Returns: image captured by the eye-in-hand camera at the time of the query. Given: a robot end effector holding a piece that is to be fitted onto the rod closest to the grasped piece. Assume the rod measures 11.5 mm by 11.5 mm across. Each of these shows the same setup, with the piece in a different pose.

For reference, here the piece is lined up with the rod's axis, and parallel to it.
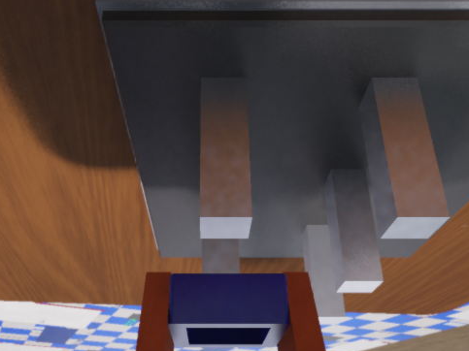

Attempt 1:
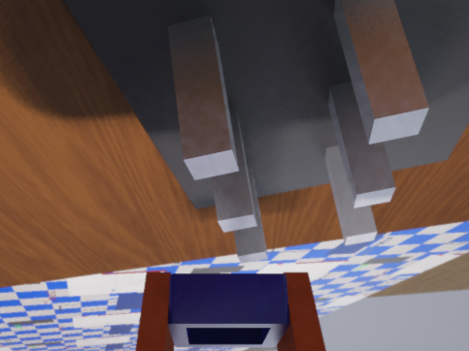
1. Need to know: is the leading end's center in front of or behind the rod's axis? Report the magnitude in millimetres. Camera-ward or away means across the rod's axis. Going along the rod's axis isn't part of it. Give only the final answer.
In front, 1.5 mm
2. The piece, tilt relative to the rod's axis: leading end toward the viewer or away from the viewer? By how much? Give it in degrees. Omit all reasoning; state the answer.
Away, 5°
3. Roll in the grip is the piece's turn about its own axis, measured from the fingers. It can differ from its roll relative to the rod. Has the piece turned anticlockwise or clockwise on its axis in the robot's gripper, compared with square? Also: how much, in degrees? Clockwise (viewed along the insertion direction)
0°
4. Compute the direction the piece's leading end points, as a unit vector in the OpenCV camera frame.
[0.00, -0.91, 0.41]

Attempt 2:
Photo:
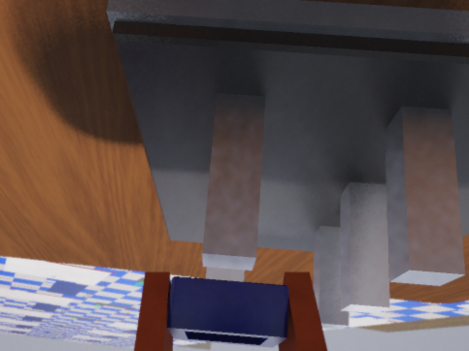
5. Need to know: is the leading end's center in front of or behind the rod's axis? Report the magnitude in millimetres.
In front, 0.6 mm
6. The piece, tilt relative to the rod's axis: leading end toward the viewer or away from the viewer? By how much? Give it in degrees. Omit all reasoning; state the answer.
0°
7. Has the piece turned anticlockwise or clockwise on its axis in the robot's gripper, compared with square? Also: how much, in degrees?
0°
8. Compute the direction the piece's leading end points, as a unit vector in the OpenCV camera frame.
[0.08, -0.95, 0.31]

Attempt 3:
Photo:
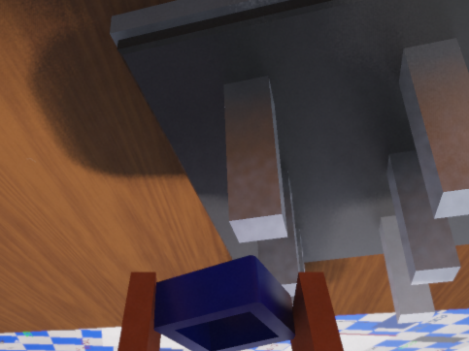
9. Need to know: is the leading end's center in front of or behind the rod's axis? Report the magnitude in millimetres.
Behind, 1.8 mm
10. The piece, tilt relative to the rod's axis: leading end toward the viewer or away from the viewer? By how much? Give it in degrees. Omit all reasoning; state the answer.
Away, 6°
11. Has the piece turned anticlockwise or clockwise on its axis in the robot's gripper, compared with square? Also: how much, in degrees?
Anticlockwise, 27°
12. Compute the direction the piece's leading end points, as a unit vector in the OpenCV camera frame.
[-0.06, -0.84, 0.54]

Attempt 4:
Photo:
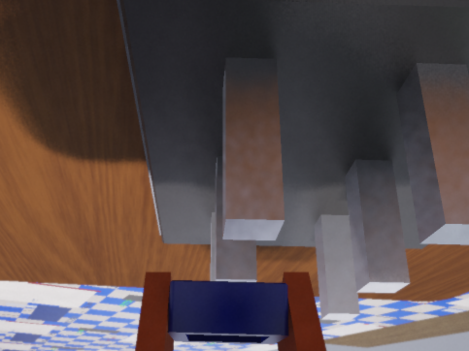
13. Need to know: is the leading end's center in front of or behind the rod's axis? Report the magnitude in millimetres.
Behind, 9.0 mm
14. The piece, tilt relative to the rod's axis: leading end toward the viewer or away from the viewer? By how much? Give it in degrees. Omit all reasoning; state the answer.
Toward, 4°
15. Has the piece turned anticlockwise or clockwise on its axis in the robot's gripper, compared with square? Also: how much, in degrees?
0°
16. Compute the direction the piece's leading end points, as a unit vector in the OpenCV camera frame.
[0.03, -0.95, 0.30]

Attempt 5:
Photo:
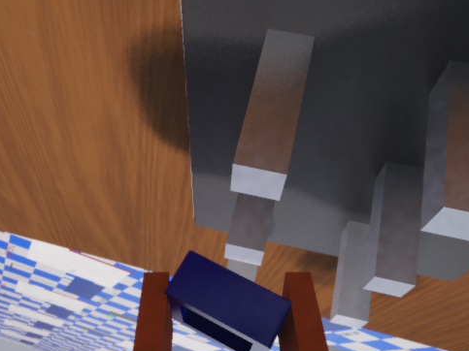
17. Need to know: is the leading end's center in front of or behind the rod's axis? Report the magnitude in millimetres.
Behind, 8.6 mm
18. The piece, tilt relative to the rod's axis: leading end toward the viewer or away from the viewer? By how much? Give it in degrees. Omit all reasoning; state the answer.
Toward, 1°
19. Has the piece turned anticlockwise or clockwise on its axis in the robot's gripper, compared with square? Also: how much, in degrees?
0°
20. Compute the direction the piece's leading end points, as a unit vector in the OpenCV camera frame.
[0.48, -0.80, 0.35]
